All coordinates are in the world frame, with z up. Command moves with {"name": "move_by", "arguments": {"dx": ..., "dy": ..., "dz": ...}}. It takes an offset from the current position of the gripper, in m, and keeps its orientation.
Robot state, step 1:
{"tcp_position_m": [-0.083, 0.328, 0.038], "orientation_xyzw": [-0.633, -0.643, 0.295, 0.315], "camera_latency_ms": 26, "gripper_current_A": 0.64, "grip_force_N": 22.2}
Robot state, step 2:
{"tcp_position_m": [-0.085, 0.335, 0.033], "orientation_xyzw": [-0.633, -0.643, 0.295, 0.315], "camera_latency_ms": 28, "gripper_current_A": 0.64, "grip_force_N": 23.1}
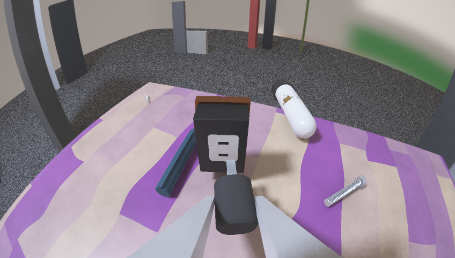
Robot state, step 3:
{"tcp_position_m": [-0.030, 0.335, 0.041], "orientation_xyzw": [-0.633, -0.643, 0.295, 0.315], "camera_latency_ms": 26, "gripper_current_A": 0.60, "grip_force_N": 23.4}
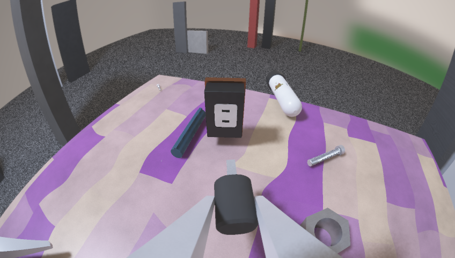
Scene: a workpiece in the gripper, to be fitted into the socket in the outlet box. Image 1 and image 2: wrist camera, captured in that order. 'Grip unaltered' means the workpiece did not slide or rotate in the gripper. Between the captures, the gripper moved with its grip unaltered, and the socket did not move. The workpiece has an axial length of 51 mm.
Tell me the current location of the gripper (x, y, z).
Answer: [-0.030, 0.335, 0.041]

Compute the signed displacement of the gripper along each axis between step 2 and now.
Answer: [0.055, 0.000, 0.008]
